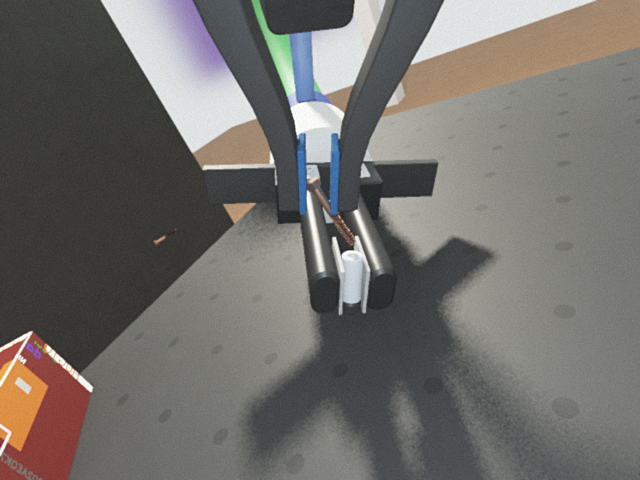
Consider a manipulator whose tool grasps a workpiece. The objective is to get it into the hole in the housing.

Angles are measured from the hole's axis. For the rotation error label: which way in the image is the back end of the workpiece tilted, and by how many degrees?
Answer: Left, 33°

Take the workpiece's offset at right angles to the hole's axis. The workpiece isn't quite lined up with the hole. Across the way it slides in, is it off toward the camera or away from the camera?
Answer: away

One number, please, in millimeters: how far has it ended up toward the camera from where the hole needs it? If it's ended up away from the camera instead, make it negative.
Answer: -3.1 mm

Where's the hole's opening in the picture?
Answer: (352, 255)

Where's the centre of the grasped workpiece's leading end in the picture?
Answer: (352, 242)

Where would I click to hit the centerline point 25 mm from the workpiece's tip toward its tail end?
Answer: (312, 184)

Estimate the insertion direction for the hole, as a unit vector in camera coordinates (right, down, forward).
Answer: [0.00, 0.89, 0.46]

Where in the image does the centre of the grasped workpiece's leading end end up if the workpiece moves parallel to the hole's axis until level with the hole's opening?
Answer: (351, 251)

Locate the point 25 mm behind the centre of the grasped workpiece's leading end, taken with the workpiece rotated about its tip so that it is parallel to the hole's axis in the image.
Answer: (355, 172)
